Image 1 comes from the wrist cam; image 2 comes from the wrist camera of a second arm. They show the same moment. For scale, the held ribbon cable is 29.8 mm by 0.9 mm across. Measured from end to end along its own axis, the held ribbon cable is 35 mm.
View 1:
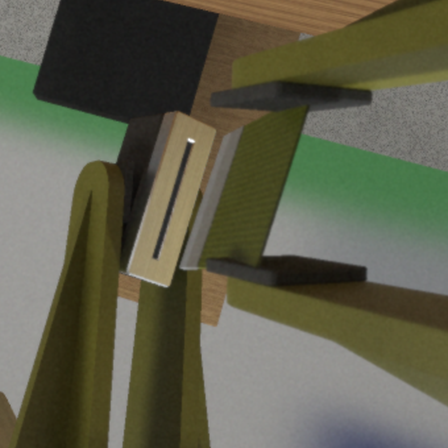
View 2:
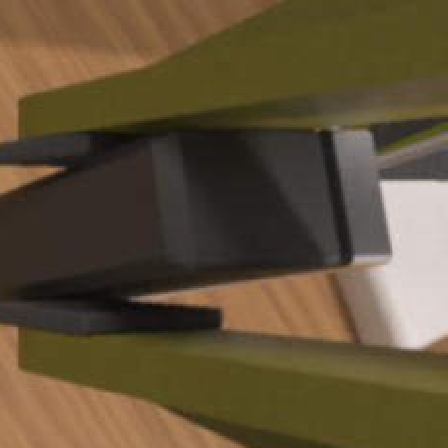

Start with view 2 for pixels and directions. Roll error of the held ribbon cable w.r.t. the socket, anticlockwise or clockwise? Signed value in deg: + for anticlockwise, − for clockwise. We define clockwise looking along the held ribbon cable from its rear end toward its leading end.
-4
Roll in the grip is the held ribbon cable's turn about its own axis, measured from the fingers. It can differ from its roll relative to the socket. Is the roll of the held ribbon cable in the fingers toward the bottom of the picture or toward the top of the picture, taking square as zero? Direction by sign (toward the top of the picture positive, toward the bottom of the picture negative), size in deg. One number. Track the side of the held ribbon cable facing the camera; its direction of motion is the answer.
21
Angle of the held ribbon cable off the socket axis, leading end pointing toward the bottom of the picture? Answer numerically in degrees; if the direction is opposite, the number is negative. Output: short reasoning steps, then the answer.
Leading end at (368, 169)
10 mm back along its center line: (419, 146)
If it were straight, that would be at (430, 169)
The difference has a component of 23.7 px toward the top of the picture
At about 8.05 px/mm, that's 23.7 / 8.05 = 2.9 mm
Its rear end leans asin(2.9 / 10) = 17° that way, so its leading end points toward the bottom of the picture
=> 17
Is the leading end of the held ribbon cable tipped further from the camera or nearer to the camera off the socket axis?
Nearer
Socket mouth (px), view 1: (173, 199)
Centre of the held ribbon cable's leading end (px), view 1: (203, 201)
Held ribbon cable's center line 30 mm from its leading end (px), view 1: (271, 181)
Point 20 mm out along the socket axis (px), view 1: (226, 202)
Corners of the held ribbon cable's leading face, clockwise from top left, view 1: (223, 137), (227, 139), (183, 267), (179, 265)
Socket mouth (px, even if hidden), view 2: (217, 232)
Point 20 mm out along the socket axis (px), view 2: (353, 228)
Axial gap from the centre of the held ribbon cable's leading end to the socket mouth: 21.5 mm
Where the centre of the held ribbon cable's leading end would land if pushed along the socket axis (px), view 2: (221, 169)
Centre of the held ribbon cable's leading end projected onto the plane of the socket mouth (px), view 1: (148, 197)
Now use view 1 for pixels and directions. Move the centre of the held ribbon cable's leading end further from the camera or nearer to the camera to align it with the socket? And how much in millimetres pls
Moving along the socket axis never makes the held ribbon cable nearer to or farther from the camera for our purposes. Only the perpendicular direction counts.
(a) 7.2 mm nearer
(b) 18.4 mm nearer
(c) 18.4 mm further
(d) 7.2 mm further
d
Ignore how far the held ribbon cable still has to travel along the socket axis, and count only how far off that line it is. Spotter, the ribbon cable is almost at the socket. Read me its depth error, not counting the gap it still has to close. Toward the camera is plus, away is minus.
+7.2 mm
